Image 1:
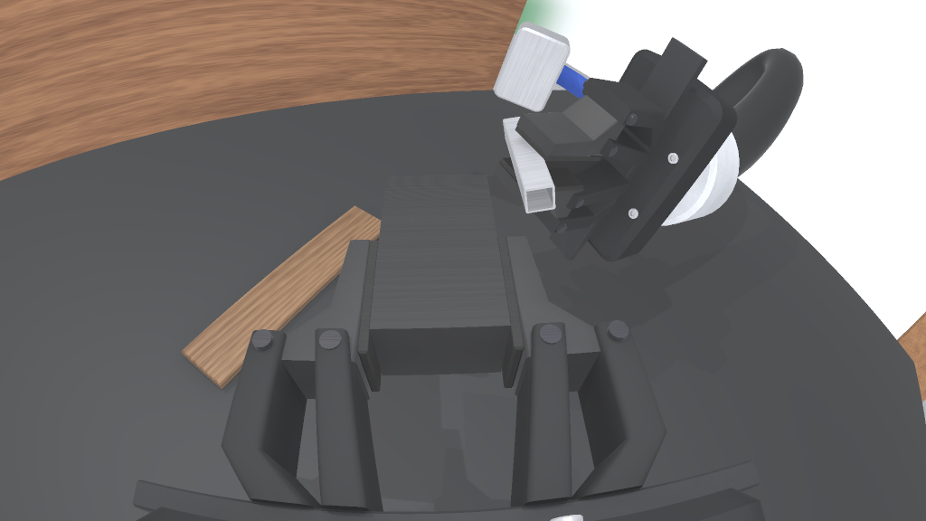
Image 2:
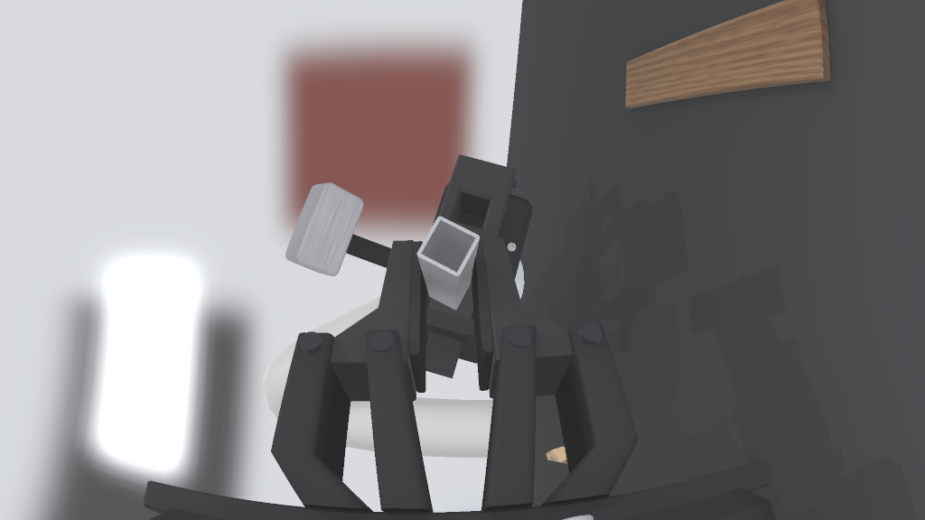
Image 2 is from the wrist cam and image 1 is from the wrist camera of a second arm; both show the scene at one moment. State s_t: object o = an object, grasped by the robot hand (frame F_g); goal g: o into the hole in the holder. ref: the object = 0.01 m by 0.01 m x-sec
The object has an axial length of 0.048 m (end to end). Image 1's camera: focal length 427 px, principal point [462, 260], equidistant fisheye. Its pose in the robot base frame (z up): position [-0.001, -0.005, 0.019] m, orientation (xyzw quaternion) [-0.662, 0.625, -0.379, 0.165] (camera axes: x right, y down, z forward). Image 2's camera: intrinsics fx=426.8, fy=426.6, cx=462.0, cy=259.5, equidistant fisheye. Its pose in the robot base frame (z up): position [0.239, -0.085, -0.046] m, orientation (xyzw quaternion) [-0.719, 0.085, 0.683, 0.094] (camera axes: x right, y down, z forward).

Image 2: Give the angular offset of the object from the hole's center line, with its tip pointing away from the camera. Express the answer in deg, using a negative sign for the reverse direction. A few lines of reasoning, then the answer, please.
If it were straight, the object would be seen about 11° from end-on
It's seen about 11° from end-on
Its back end leans 11 - 11 = 0°
Answer: 0
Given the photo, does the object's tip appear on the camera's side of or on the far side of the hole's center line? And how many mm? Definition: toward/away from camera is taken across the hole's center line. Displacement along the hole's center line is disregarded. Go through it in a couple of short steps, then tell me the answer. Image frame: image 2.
Image 2: tip at [449, 289], hole at [471, 208]
Image 1: tip at [540, 199], hole at [451, 199]
Let g be the gap along the axis, d the offset away from image 2's camera, and s the offset to the right in image 2
s ≈ -7.0 mm
In image 2 it looks -25.8 mm out along the axis: 0.37 g + 0.93 d + 0.06 s = -25.8
In image 1 it looks -1.4 mm out along the axis: 0.63 g + 0.25 d - 0.73 s = -1.4
Solving: g = 0.6 mm, d = -27.5 mm
Answer: camera's side, 27.5 mm
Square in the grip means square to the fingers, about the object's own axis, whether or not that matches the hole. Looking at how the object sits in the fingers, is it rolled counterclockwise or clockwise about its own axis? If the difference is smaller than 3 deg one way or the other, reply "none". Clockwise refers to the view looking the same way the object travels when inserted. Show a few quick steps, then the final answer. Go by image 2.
Across its tip, its midline runs from [435, 282] to [463, 296]
Square in the fingers, that would run from [433, 289] to [465, 288]
So it's rolled about 30° clockwise
Answer: clockwise
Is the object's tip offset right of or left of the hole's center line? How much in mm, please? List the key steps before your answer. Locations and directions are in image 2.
Tip at [449, 289], hole at [471, 208]
Gap along the axis ≈ 0.8 mm
Pushed straight in, it lands at [449, 289]
Its miss has a component of 21.5 px left
Scale that way ≈ 3.07 px/mm
Offset = 21.5 / 3.07 = 7.0 mm
Answer: left, 7.0 mm
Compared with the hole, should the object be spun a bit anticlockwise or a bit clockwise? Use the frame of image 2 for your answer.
anticlockwise
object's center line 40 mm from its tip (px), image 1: [519, 137]
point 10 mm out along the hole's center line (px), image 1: [450, 180]
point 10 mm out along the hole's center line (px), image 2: [472, 197]
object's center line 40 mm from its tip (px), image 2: [448, 255]
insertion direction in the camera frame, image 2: [0.00, 0.25, 0.97]
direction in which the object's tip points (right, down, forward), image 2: [-0.02, 0.26, 0.97]
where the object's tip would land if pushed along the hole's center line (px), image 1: [540, 201]
